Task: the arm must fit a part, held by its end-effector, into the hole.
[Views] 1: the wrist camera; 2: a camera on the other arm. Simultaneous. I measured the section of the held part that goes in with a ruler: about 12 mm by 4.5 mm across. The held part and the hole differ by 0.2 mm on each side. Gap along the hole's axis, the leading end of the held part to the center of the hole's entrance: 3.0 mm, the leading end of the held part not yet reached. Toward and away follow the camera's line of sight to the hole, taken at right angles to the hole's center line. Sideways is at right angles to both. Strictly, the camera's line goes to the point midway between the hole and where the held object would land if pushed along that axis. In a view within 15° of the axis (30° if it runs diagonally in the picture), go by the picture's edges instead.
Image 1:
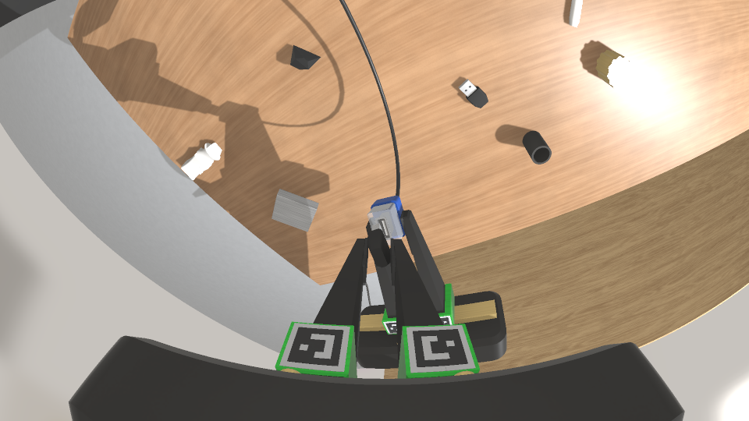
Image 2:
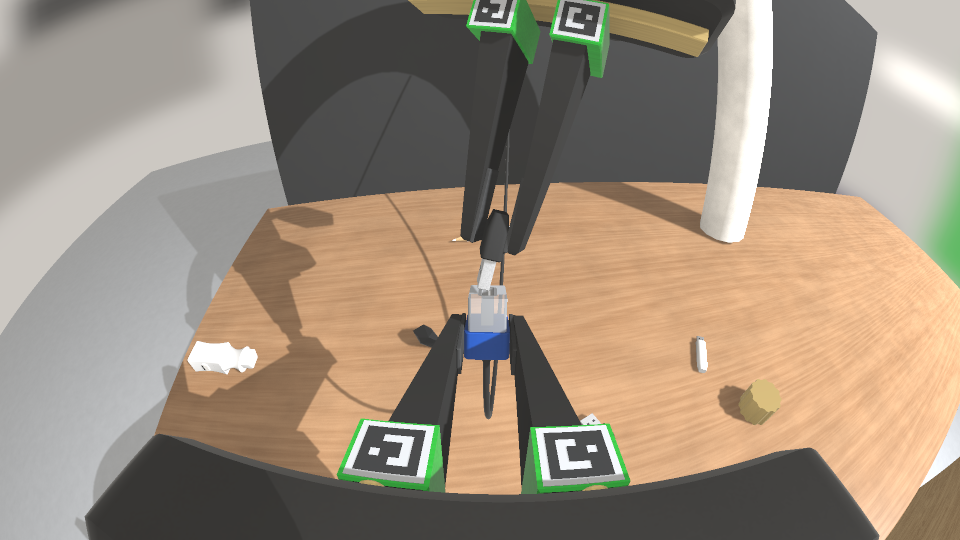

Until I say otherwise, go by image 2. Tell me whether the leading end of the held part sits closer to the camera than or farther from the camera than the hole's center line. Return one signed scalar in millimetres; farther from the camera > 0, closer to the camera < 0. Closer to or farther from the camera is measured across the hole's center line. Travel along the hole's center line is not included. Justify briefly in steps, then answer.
Image 2: tip at (482, 284), hole at (487, 291)
Image 1: tip at (379, 232), hole at (383, 228)
Let g be the gap along the axis, d the offset away from image 2's camera, and s the offset to the right in image 2
s ≈ -2.0 mm
In image 2 it looks 2.7 mm out along the axis: 0.97 g + 0.24 d = 2.7
In image 1 it looks 3.2 mm out along the axis: 0.44 g - 0.63 d - 0.64 s = 3.2
Solving: g = 3.0 mm, d = -0.9 mm
Answer: -0.9

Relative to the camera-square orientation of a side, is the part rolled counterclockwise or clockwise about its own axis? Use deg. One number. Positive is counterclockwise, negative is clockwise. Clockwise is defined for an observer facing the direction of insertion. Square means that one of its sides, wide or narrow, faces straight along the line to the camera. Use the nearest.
+6

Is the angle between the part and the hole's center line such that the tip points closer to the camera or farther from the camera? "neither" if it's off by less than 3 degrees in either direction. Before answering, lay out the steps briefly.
If it were straight, the part would be seen about 77° from end-on
It's seen about 72° from end-on
Its back end leans 77 - 72 = 5° closer to the camera, so its tip points farther from the camera
Answer: farther

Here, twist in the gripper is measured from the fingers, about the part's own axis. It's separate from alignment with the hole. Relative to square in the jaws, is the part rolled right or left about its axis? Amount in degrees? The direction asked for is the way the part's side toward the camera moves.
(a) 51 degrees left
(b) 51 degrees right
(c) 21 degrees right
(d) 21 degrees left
c

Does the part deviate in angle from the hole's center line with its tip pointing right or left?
left

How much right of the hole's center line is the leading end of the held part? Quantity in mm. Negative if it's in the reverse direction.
-2.0

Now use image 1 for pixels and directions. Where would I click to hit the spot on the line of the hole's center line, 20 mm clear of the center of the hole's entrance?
(374, 243)

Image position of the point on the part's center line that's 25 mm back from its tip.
(379, 254)

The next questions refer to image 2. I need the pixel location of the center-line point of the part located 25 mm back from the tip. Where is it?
(498, 222)

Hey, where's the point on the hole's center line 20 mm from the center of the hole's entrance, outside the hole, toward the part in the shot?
(488, 241)

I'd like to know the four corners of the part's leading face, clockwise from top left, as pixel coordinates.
(476, 278), (487, 280), (489, 291), (477, 288)

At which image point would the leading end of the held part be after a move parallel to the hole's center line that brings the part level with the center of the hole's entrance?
(482, 292)

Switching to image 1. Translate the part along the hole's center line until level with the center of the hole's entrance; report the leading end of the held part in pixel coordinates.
(380, 230)

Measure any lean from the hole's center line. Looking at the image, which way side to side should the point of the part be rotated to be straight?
Right

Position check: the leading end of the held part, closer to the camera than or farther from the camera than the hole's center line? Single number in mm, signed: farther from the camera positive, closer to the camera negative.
+2.1

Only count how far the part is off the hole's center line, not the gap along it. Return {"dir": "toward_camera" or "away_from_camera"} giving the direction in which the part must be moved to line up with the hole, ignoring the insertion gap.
{"dir": "toward_camera"}
